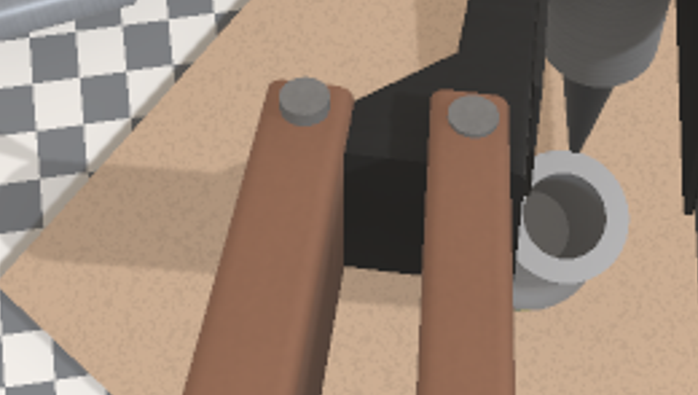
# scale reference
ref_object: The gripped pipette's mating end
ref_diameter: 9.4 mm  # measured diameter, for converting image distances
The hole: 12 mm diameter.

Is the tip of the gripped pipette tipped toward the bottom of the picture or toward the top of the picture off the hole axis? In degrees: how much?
18.2 degrees down
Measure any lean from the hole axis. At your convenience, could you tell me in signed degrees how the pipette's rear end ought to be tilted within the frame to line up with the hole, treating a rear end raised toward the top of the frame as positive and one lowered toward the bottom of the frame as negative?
-18.2°
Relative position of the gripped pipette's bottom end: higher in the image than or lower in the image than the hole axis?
higher
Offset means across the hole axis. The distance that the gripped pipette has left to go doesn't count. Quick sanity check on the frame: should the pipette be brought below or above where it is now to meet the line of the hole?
Below
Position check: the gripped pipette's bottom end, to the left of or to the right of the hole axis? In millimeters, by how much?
1.4 mm right
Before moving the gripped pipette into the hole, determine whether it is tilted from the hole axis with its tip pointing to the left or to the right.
right
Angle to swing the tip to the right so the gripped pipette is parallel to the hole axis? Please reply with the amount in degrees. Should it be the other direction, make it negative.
-3.6
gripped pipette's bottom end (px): [575, 147]
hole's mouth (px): [564, 215]
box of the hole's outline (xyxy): [522, 173, 606, 259]
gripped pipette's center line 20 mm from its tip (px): [587, 83]
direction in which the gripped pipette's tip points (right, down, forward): [0.03, 0.59, 0.81]
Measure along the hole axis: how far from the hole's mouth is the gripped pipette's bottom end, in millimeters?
Hard to tell from nearly end-on: probably 0 to 13 mm. A side view would settle it.
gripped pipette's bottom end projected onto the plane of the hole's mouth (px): [571, 149]
